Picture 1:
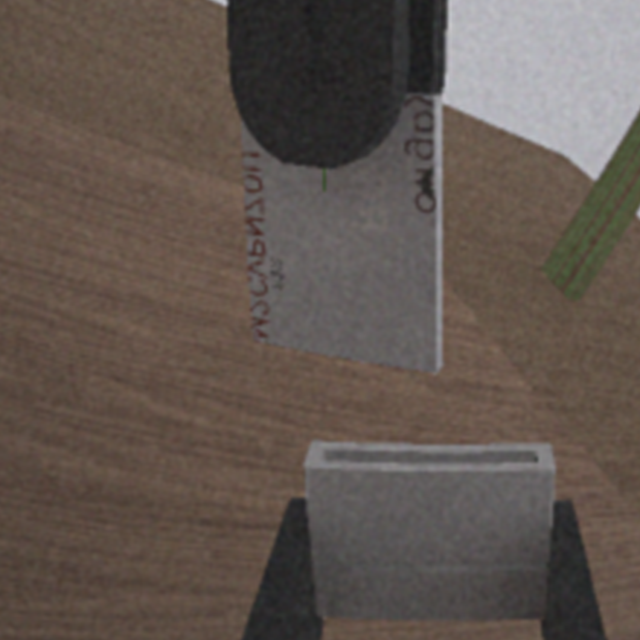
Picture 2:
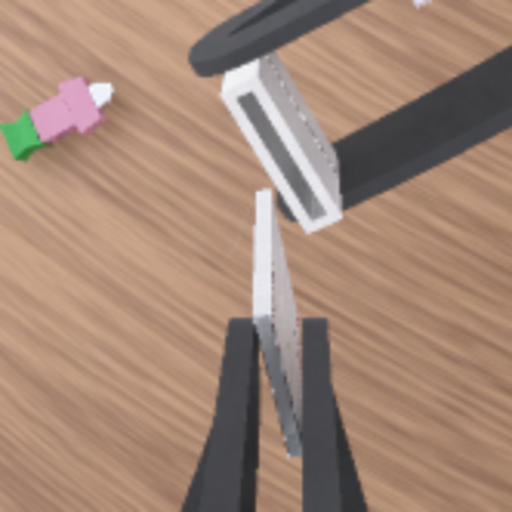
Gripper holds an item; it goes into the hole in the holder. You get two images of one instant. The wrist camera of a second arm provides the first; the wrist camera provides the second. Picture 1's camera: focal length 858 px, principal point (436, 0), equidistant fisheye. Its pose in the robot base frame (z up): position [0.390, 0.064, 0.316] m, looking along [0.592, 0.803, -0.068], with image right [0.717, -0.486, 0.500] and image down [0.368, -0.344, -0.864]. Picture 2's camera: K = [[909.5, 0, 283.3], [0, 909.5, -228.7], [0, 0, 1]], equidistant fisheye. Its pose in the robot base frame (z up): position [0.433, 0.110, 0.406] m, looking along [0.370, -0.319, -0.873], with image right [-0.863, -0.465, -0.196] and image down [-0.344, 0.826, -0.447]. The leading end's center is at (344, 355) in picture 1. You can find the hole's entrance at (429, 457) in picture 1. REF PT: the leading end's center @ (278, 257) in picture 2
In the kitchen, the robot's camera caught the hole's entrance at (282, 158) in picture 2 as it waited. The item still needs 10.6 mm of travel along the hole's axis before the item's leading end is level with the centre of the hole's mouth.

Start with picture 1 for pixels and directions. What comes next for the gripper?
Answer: Turn the item 18 deg counterclockwise, as seen from its tail end. Move the item 10 mm right and 7 mm closer to the camera. Then push it straight in.
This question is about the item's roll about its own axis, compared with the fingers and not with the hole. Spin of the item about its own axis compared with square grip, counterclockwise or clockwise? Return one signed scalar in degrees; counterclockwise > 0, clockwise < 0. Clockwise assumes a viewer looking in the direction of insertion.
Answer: 9
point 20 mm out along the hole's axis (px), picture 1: (428, 300)
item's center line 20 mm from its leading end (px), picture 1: (338, 195)
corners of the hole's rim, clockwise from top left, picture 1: (324, 448), (536, 450), (538, 462), (321, 460)
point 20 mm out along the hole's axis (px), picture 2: (280, 222)
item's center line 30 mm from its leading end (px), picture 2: (280, 380)
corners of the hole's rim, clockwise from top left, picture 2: (235, 98), (252, 90), (327, 214), (311, 221)
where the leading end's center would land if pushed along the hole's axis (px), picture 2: (279, 223)
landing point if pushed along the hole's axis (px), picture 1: (347, 431)
